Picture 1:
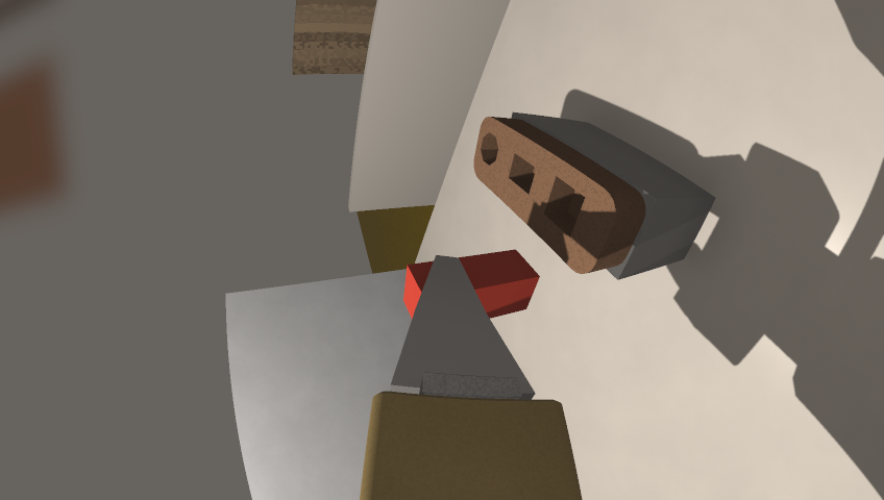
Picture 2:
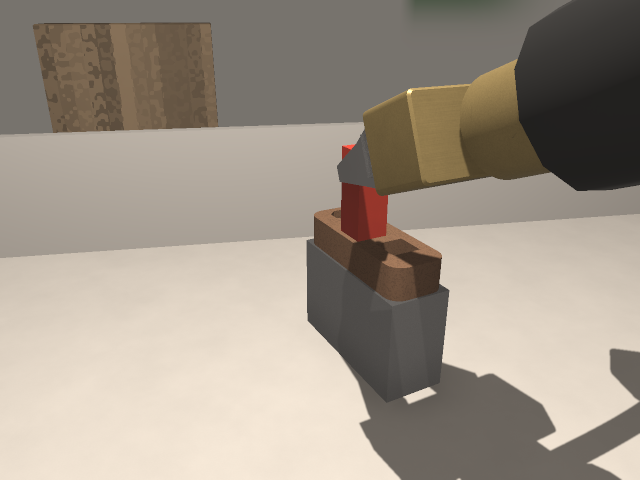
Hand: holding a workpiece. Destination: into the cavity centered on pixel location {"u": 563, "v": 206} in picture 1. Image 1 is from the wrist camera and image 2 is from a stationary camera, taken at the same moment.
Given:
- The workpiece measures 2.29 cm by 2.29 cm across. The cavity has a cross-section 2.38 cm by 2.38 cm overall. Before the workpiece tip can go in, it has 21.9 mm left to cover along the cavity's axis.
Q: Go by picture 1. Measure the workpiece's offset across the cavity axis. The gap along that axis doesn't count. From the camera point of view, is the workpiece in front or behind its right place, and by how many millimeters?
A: Behind, 16.7 mm

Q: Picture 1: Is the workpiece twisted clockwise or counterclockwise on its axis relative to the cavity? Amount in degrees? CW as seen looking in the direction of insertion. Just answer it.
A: 0°

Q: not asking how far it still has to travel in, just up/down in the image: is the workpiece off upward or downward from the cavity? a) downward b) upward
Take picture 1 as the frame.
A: a
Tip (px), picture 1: (521, 279)
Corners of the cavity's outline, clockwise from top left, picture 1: (556, 175), (585, 197), (569, 237), (543, 213)
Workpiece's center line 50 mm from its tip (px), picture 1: (434, 295)
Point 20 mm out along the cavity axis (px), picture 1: (534, 207)
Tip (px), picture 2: (363, 233)
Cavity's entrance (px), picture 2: (397, 246)
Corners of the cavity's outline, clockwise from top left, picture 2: (375, 244), (401, 238), (420, 249), (393, 255)
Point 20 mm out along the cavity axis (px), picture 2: (399, 222)
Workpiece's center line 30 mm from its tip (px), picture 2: (364, 191)
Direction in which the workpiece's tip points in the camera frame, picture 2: [0.00, 0.92, 0.39]
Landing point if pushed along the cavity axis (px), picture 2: (362, 261)
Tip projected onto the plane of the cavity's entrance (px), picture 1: (552, 272)
